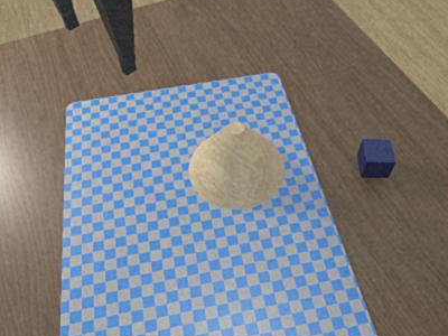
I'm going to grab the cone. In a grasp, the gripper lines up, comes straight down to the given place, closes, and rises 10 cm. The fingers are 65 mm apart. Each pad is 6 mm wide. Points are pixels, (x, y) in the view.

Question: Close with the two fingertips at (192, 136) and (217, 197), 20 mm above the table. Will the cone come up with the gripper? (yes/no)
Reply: no
